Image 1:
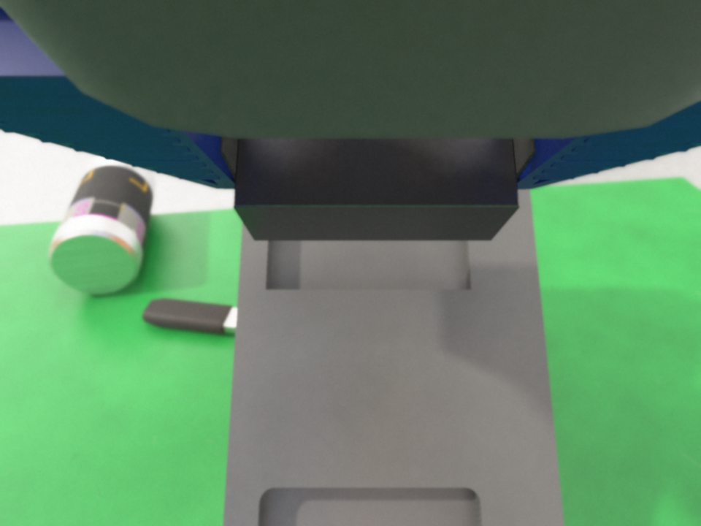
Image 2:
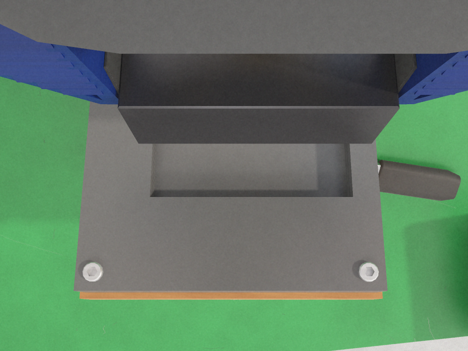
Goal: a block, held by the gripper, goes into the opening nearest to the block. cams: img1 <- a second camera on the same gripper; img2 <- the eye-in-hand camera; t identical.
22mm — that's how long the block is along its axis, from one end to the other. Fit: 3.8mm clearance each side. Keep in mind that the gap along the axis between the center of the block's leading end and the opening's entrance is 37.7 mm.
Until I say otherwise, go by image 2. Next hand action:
It's lined up and straight, so push it straight in.
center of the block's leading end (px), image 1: [372, 190]
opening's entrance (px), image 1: [368, 237]
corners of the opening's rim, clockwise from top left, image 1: [270, 188], [464, 188], [471, 289], [265, 289]
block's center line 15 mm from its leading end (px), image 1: [374, 161]
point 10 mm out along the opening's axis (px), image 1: [368, 227]
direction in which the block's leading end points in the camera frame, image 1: [0.00, 0.27, 0.96]
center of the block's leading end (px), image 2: [254, 94]
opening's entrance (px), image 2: [251, 145]
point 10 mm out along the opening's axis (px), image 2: [252, 135]
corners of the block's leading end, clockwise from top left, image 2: [144, 47], [363, 47], [371, 144], [138, 144]
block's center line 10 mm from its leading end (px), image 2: [256, 75]
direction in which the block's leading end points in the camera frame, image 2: [0.00, 0.27, 0.96]
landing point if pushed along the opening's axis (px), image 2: [250, 144]
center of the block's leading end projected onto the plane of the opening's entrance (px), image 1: [368, 238]

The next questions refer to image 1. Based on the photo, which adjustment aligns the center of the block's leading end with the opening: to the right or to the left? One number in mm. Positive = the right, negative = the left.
-0.2

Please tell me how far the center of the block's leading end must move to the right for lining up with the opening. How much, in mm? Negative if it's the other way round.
-0.2
